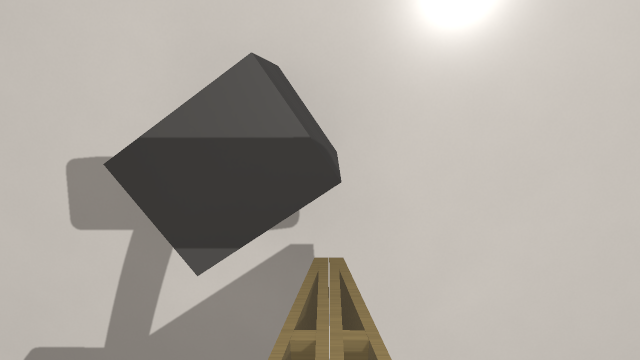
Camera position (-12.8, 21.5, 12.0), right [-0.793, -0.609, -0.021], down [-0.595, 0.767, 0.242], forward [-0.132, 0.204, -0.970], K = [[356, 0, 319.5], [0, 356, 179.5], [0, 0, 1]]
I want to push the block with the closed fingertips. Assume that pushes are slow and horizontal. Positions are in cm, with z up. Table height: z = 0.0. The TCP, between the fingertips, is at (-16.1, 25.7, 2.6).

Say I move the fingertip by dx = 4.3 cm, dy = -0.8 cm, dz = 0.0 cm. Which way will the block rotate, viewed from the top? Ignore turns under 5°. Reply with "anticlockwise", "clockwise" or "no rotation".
clockwise

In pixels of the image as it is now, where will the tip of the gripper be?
(221, 169)
